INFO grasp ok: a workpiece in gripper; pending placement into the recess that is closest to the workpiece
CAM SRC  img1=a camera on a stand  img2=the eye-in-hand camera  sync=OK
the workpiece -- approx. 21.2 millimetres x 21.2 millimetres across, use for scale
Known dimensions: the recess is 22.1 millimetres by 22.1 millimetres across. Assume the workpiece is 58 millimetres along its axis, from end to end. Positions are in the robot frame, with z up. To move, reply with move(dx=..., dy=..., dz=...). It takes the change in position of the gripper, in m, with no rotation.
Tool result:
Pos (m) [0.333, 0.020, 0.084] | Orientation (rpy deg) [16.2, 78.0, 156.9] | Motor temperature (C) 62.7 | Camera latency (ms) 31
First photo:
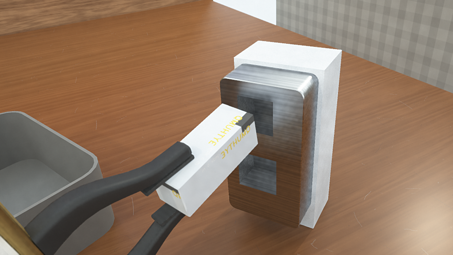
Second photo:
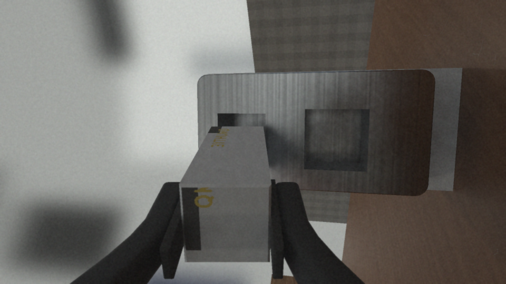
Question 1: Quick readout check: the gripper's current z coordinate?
0.084
